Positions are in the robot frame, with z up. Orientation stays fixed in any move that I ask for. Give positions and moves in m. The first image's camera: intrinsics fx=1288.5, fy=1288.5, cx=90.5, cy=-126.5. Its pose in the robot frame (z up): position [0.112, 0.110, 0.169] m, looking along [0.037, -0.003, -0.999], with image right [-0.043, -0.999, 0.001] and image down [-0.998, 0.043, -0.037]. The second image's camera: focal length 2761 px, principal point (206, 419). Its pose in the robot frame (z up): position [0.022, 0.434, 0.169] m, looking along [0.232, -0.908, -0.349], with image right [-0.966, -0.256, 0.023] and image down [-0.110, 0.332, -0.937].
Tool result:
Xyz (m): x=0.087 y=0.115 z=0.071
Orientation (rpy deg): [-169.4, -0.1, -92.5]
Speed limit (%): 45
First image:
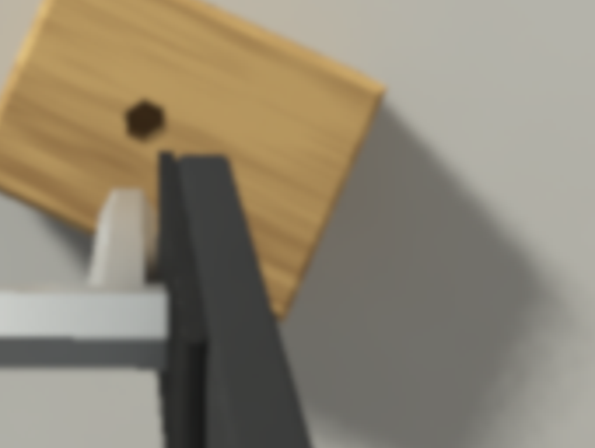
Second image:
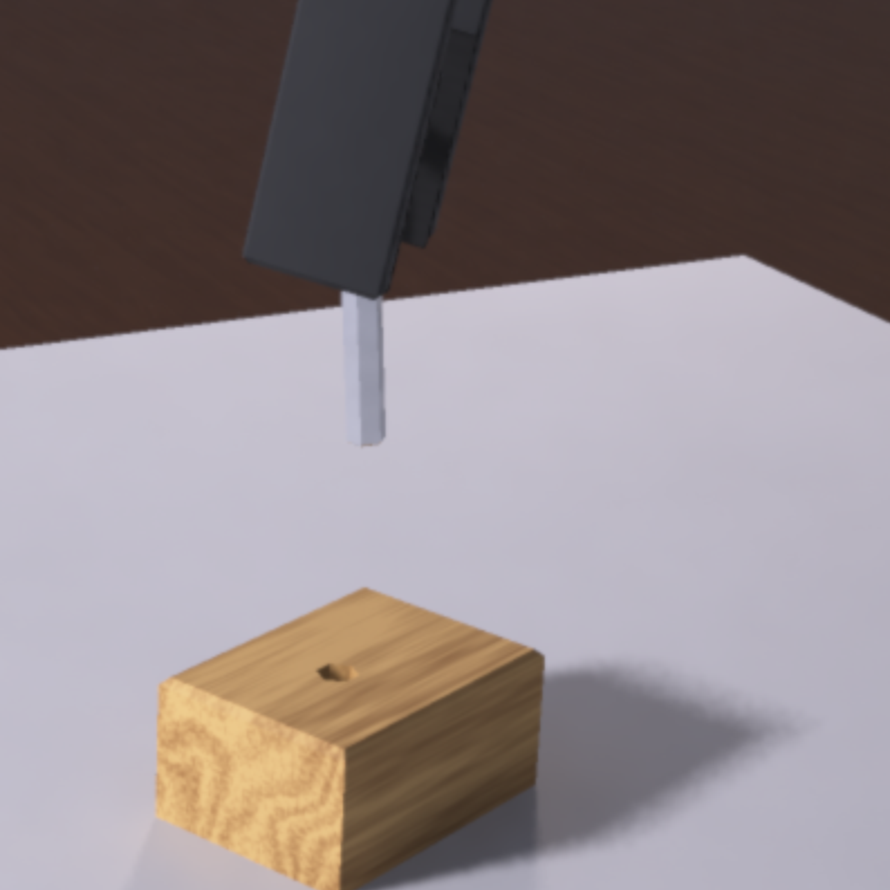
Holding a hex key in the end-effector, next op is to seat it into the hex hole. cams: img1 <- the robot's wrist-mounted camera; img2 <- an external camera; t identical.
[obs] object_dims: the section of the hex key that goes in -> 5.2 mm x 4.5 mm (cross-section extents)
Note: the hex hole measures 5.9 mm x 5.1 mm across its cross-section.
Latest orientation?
[-169.4, -0.1, -92.5]
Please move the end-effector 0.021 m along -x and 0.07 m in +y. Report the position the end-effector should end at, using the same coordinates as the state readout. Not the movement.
x=0.066 y=0.185 z=0.071
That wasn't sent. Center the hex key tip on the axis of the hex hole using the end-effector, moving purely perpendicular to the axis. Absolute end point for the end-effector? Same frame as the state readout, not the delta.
x=0.090 y=0.112 z=0.071
